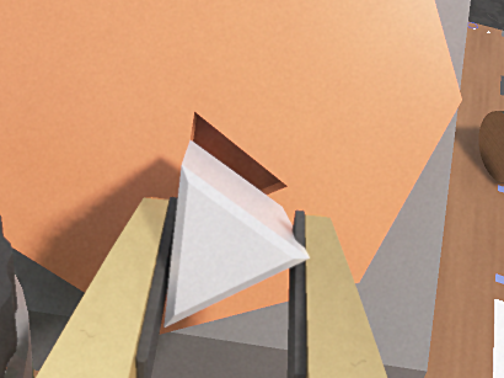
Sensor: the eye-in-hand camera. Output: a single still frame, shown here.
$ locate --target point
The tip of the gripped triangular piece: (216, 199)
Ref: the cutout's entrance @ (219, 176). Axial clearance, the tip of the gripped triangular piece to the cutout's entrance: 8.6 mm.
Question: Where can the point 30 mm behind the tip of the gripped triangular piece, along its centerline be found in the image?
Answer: (218, 236)
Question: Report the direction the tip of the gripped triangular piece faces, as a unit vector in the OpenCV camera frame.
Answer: [-0.05, 0.08, 1.00]
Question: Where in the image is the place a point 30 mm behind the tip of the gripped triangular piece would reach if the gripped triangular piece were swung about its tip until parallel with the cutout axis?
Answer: (207, 234)
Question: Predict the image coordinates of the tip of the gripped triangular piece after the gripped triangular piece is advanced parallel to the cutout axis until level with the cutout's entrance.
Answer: (218, 192)
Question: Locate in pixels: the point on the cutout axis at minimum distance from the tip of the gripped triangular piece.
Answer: (217, 182)
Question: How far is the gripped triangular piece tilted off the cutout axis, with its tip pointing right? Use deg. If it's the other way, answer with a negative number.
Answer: -3
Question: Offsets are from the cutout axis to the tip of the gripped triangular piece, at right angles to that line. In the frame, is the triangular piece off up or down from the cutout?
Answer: down
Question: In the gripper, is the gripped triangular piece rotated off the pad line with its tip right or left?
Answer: Left
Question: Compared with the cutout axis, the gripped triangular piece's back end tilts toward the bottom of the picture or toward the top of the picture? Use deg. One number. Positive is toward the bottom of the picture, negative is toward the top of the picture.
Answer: 1
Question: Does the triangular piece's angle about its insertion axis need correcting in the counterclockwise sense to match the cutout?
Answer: No.
